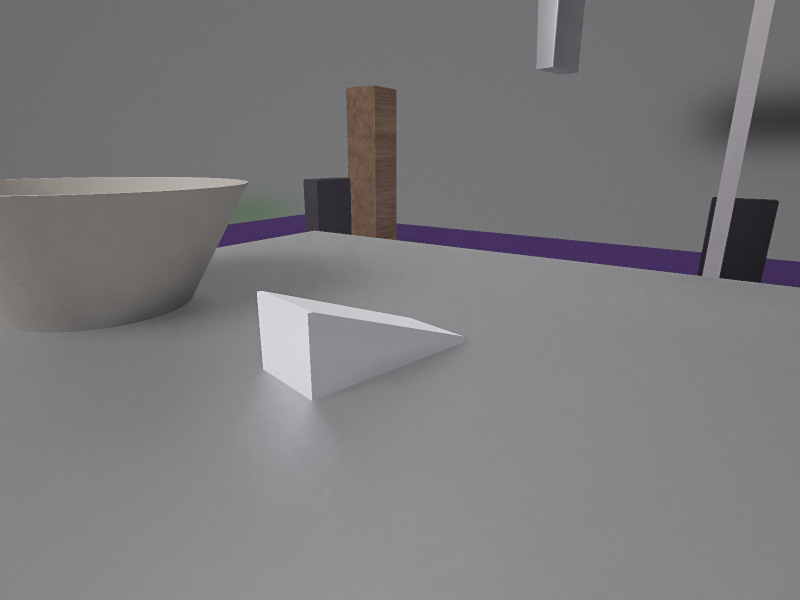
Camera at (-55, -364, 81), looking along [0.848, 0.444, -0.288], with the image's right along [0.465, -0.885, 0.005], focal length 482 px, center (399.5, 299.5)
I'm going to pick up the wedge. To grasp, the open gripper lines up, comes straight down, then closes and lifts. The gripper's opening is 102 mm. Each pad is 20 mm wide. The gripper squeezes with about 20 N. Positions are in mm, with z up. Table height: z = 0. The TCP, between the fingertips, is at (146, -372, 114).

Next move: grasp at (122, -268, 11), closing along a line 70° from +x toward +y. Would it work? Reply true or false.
true

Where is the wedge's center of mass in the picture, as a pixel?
(348, 337)
